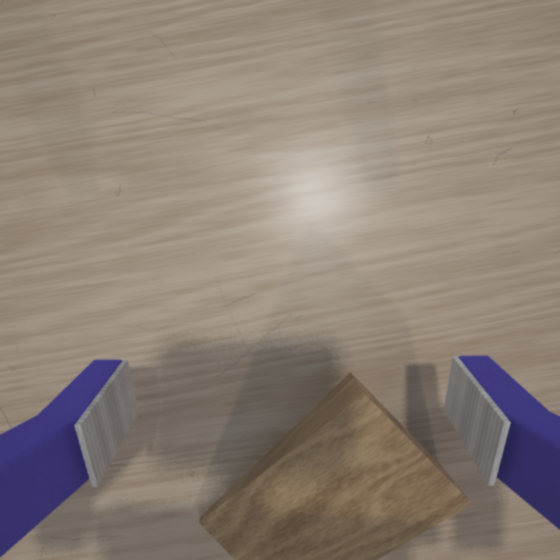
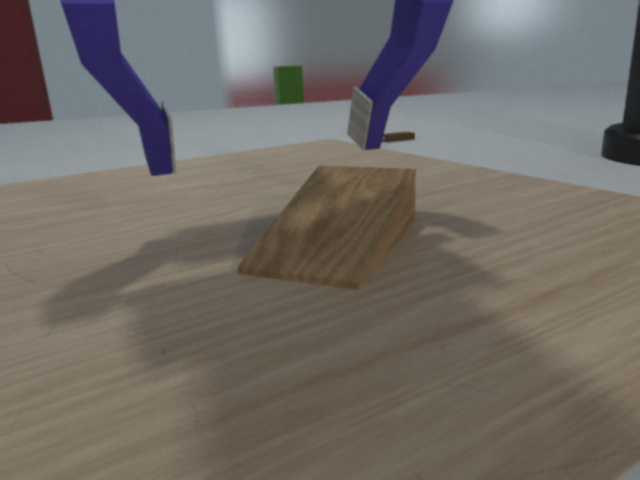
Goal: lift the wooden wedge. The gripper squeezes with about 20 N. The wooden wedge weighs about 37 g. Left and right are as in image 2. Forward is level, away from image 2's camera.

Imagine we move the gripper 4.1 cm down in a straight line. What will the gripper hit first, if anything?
The table
